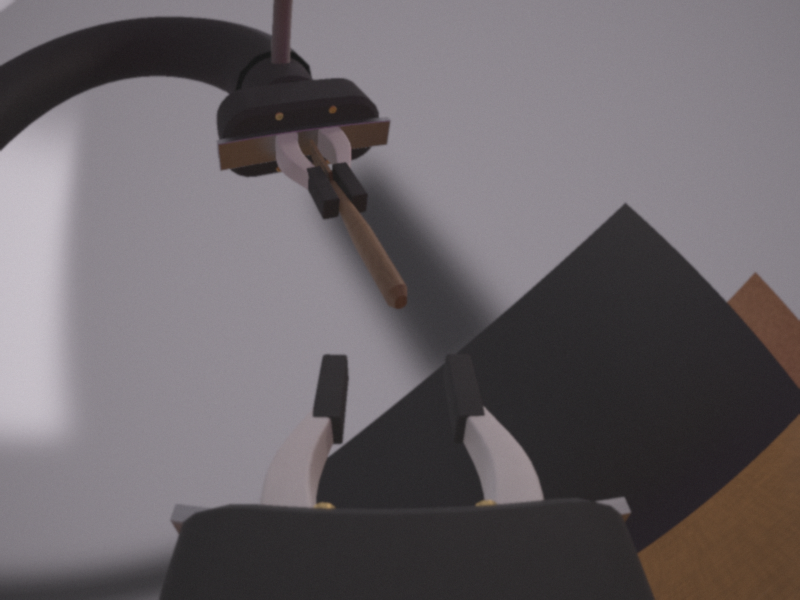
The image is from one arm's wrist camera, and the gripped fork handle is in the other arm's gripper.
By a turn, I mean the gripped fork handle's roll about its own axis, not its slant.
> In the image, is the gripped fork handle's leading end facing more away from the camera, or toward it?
Toward
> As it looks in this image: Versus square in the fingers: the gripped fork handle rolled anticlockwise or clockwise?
Anticlockwise
